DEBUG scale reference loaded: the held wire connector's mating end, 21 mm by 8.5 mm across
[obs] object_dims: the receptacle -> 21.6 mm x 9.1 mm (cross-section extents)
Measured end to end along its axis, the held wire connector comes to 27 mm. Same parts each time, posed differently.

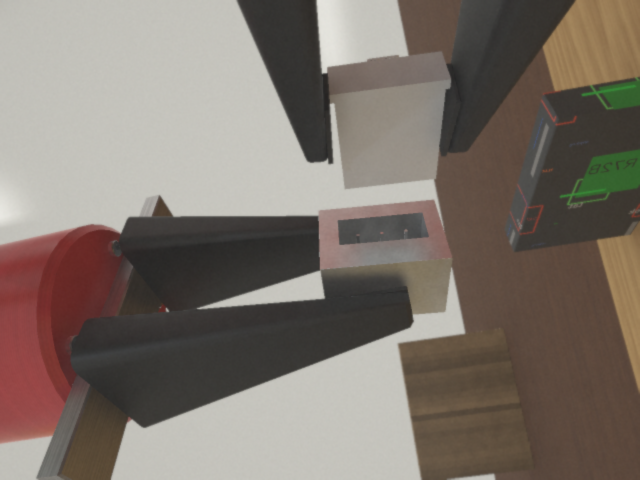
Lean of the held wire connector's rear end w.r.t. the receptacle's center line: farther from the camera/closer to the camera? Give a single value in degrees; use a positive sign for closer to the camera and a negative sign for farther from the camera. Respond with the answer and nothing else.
+10.1
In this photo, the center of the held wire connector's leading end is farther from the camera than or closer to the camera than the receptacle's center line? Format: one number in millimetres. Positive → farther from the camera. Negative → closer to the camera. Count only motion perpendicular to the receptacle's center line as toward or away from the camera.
+5.8
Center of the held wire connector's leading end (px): (387, 171)
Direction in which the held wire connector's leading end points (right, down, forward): [0.12, 0.58, 0.80]
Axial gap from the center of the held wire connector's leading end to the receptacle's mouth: 12.9 mm

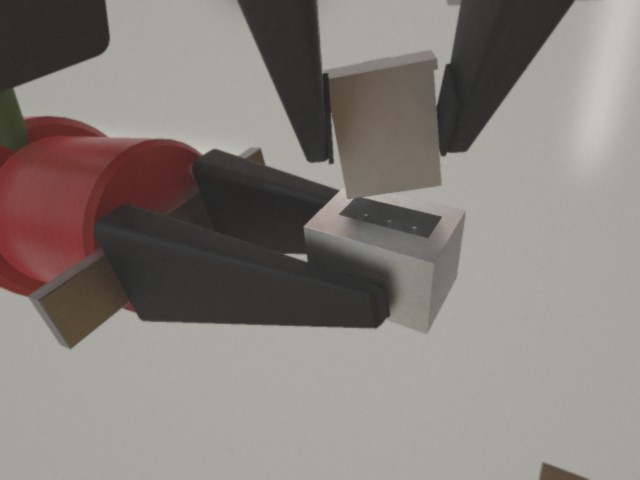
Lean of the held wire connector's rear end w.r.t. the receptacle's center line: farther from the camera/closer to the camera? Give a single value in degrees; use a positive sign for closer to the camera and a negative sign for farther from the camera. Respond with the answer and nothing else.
-3.9
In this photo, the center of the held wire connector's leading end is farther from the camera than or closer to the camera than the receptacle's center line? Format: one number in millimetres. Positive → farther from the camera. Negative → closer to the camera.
+5.9
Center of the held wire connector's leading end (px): (392, 185)
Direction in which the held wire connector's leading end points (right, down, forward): [0.19, 0.84, 0.51]
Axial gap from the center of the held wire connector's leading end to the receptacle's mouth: 4.6 mm

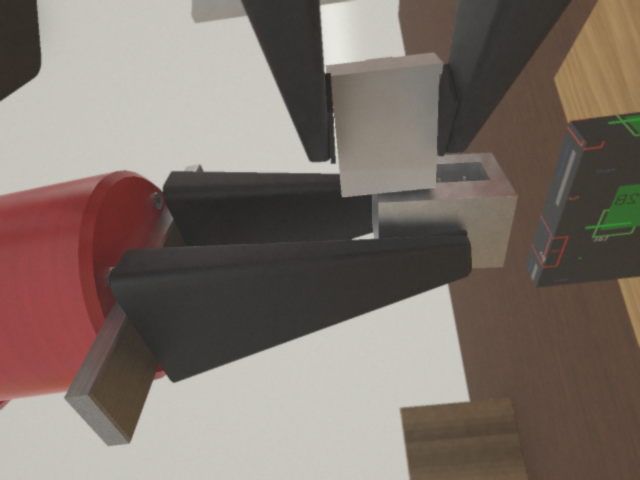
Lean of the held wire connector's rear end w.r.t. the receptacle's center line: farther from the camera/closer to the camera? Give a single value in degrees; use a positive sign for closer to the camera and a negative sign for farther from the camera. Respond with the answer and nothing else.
-2.5
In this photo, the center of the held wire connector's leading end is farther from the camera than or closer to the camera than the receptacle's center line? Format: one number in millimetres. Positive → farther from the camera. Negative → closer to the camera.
-7.5
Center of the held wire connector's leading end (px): (386, 184)
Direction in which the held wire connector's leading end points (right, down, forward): [0.11, 0.83, 0.55]
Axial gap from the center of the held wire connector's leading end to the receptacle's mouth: 0.7 mm

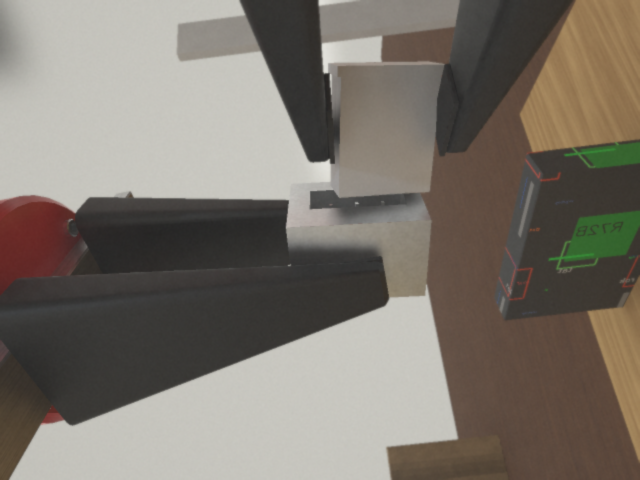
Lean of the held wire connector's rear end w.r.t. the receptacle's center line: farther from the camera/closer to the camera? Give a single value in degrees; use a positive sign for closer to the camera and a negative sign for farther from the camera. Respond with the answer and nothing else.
-8.4
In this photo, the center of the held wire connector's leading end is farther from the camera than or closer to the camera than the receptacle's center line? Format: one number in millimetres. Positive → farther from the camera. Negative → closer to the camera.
+0.9
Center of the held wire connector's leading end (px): (379, 189)
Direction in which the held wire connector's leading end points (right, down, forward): [0.00, 0.91, 0.41]
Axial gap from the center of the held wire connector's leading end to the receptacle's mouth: 1.5 mm

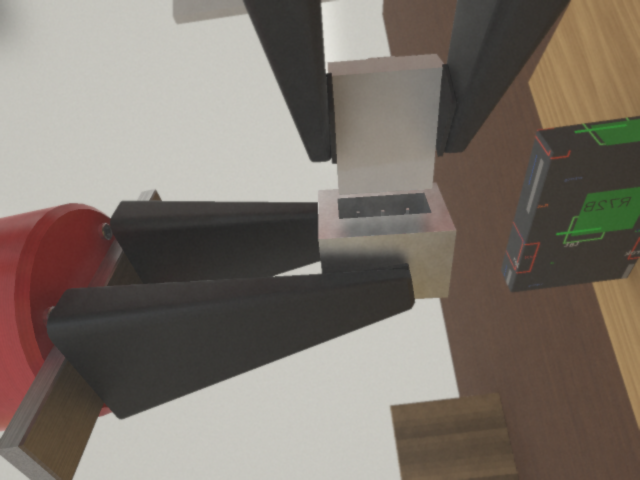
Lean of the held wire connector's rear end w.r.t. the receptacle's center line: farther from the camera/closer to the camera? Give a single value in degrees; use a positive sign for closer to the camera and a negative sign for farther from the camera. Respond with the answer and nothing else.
0.0
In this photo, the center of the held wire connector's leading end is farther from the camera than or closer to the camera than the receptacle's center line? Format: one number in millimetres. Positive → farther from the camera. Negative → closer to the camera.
0.0
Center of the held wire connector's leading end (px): (383, 183)
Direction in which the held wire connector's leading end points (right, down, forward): [0.07, 0.80, 0.60]
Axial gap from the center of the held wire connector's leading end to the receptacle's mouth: 6.2 mm

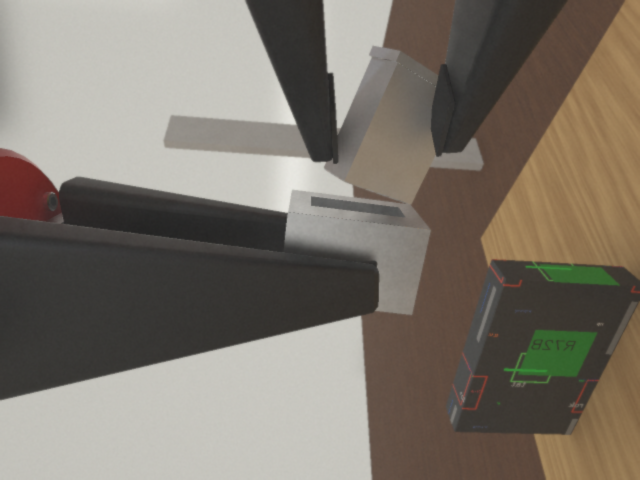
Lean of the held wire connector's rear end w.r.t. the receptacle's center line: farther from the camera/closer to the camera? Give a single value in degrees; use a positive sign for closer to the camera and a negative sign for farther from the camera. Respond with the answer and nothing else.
-5.5
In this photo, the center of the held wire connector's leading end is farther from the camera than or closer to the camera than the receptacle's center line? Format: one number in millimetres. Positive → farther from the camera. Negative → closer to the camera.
-2.3
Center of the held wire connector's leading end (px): (368, 187)
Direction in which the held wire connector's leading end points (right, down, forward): [-0.40, 0.89, 0.24]
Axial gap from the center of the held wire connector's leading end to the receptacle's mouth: 5.3 mm

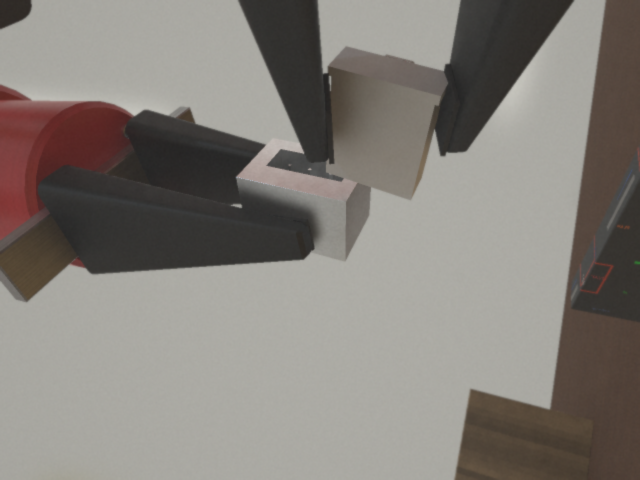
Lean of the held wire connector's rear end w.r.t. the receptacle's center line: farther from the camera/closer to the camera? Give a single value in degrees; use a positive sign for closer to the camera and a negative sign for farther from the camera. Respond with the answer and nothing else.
+6.8
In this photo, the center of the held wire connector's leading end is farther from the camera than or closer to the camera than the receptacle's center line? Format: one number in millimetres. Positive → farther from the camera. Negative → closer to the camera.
-13.6
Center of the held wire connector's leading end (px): (373, 176)
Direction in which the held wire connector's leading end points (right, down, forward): [-0.03, 0.66, 0.75]
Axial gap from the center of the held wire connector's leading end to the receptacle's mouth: 5.6 mm

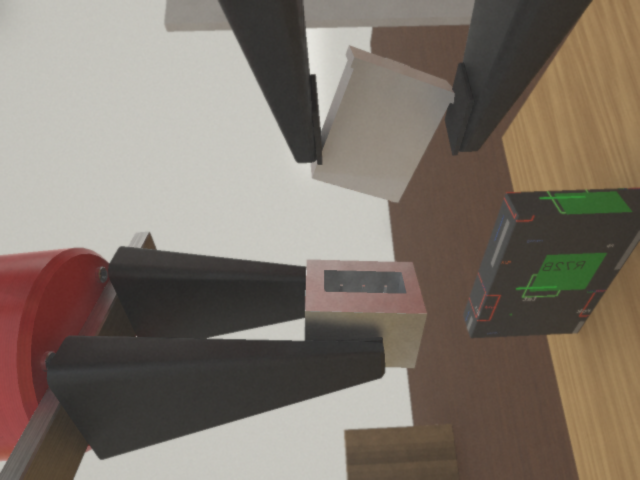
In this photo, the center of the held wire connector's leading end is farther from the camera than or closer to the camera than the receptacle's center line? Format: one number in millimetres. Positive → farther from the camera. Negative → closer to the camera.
-0.9
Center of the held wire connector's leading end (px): (353, 182)
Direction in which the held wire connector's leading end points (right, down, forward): [-0.33, 0.77, 0.54]
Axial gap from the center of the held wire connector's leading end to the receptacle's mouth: 29.8 mm
